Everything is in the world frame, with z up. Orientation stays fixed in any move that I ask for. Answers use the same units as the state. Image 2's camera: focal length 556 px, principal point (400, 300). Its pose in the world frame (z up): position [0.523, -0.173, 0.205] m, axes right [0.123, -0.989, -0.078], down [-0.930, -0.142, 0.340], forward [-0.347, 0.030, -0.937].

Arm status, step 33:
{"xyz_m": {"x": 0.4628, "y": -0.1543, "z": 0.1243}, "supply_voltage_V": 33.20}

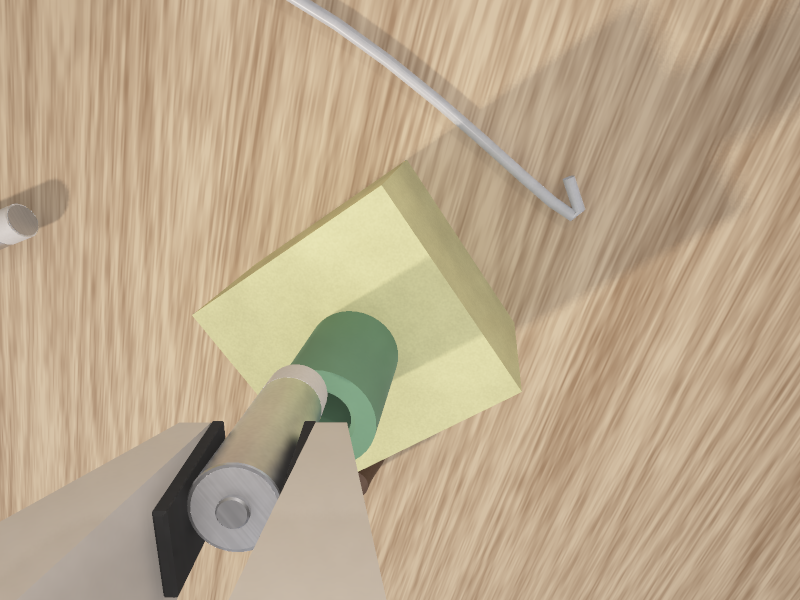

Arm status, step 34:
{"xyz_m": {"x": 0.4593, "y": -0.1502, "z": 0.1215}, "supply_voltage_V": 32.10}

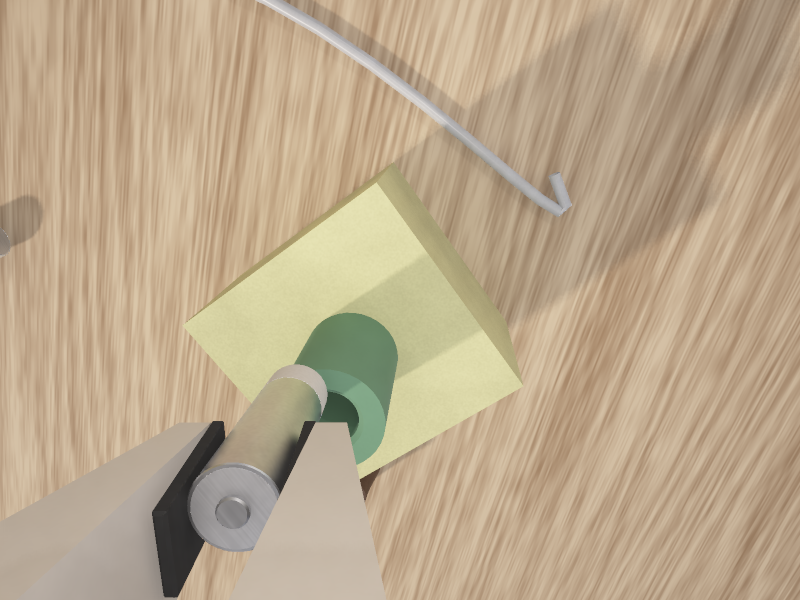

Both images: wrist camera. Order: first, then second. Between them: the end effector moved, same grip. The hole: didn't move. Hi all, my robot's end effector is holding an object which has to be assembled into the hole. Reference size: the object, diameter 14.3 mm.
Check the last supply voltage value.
32.10 V
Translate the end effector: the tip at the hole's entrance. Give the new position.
{"x": 0.4511, "y": -0.1576, "z": 0.1186}
